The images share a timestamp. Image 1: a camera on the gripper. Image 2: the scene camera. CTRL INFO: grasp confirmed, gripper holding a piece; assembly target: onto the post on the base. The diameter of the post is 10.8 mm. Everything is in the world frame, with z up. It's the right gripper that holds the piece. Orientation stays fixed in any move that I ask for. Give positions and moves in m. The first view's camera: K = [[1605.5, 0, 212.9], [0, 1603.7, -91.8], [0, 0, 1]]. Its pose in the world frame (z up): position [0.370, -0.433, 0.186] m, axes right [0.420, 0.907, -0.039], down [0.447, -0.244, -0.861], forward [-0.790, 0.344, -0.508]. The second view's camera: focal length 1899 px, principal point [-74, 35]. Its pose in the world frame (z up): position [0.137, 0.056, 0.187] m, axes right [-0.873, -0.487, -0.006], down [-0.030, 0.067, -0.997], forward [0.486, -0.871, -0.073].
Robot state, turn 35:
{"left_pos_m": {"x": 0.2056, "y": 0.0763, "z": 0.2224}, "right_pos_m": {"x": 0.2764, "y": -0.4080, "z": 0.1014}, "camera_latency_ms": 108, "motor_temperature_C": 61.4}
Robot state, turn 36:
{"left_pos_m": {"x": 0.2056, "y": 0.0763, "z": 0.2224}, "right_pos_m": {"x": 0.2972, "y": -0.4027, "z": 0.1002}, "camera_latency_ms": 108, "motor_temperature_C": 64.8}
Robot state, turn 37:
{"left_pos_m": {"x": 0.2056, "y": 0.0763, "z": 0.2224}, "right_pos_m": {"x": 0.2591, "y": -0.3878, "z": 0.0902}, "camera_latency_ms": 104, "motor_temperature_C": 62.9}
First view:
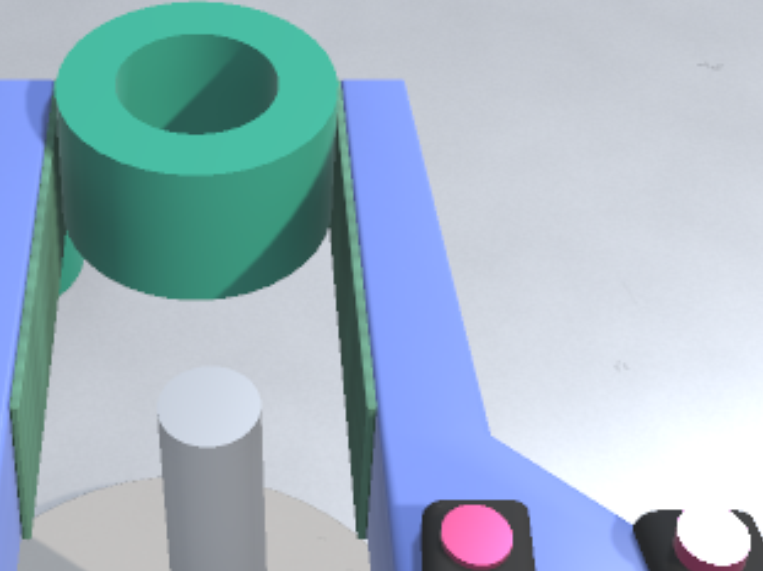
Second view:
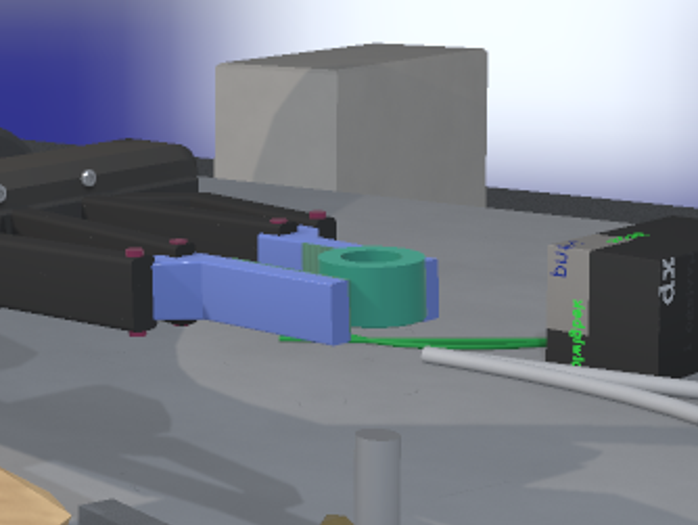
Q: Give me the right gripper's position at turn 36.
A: {"x": 0.2972, "y": -0.4027, "z": 0.1002}

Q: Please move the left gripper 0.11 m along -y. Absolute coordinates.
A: {"x": 0.2056, "y": -0.0337, "z": 0.2224}
